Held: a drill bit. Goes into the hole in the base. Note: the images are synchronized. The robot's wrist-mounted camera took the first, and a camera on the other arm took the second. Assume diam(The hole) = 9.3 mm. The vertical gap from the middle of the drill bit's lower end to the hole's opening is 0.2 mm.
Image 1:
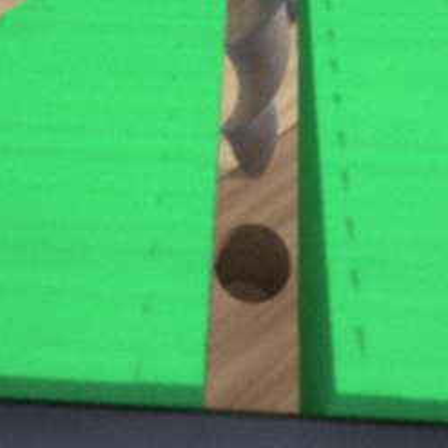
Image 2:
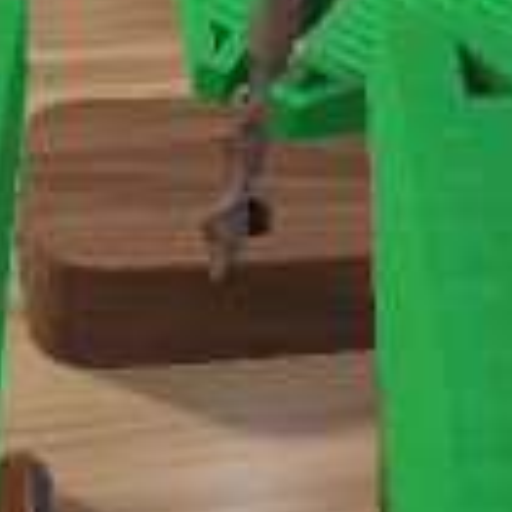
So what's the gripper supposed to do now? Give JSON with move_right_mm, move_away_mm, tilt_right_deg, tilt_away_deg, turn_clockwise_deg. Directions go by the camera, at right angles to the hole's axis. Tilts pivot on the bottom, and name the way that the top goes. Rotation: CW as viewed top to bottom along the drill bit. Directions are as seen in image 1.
{"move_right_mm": 2.9, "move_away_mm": -13.3, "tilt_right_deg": 1, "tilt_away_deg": 0, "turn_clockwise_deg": 0}
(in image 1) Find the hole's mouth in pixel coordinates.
(252, 262)
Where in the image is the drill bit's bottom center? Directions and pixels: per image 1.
(246, 154)
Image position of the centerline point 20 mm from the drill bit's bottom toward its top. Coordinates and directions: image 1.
(254, 71)
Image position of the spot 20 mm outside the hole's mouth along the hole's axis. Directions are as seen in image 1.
(266, 189)
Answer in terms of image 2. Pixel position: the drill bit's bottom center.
(217, 264)
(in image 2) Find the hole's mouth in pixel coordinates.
(249, 216)
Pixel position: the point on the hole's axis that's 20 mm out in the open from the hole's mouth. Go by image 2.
(268, 129)
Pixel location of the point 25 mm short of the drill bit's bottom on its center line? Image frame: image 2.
(242, 155)
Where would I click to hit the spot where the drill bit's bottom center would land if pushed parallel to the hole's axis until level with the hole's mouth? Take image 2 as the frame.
(217, 265)
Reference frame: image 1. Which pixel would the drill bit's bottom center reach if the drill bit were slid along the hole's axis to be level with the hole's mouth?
(246, 154)
